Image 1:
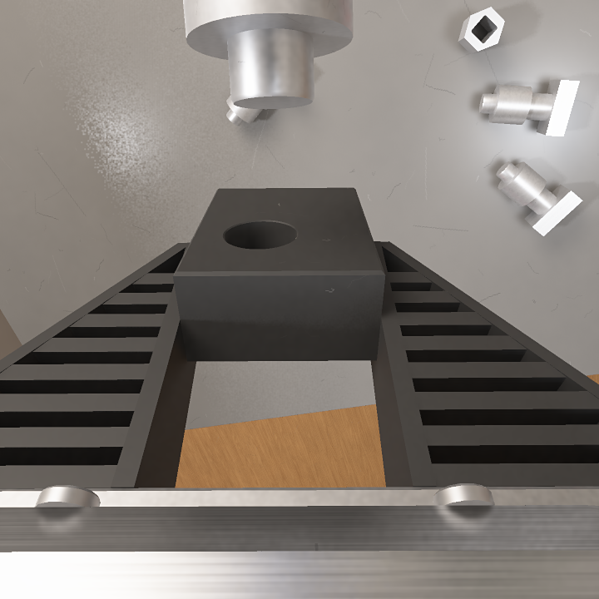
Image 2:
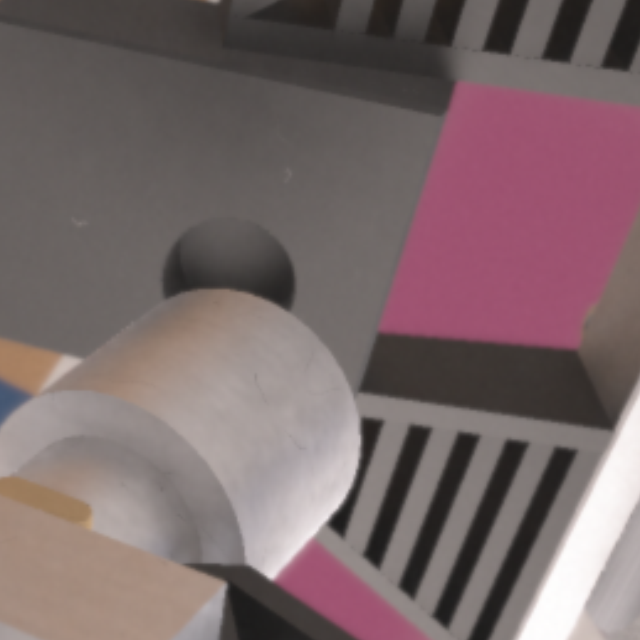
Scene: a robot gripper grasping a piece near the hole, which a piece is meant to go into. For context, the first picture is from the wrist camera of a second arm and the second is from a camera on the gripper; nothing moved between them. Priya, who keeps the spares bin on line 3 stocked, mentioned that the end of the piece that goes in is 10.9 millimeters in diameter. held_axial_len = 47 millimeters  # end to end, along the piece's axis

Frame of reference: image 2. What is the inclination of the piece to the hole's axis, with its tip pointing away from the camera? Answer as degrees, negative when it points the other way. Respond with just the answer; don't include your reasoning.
-4
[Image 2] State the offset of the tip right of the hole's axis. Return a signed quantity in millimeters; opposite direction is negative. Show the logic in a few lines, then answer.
Tip at [273, 383], hole at [227, 285]
Gap along the axis ≈ 21.6 mm
Pushed straight in, it lands at [317, 271]
Its miss has a component of 77.0 px right
Scale that way ≈ 10.87 px/mm
Offset = 77.0 / 10.87 = 7.1 mm
Final answer: 7.1
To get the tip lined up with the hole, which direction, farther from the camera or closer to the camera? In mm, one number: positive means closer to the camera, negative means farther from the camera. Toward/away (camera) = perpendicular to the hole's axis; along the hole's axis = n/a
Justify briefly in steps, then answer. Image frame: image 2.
Image 2: tip at [273, 383], hole at [227, 285]
Image 1: tip at [273, 103], hole at [260, 233]
Let g be the gap along the axis, d the offset away from image 2's camera, and s the offset to the right in image 2
s ≈ 7.1 mm
In image 2 it looks 5.1 mm out along the axis: 0.44 g + 0.9 d - 0.05 s = 5.1
In image 1 it looks 16.9 mm out along the axis: 0.92 g + 0.1 d - 0.37 s = 16.9
Solving: g = 21.7 mm, d = -4.6 mm
Final answer: -4.6
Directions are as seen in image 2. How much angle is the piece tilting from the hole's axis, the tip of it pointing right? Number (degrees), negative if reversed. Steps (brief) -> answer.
Tip at [273, 383]
30 mm back along its center line: [69, 567]
If it were straight, that would be at [186, 603]
The difference has a component of 121.6 px left
At about 15.26 px/mm, that's 121.6 / 15.26 = 8.0 mm
Its back end leans asin(8.0 / 30) = 15° that way, so its tip points right
Final answer: 15
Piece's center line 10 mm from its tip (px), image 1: [269, 17]
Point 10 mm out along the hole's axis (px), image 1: [257, 174]
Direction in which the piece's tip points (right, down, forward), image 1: [0.03, 0.97, 0.26]
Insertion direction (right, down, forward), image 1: [0.01, 0.86, 0.51]
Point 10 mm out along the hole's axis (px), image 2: [203, 332]
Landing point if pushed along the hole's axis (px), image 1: [278, 252]
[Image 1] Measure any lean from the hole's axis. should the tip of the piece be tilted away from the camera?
yes
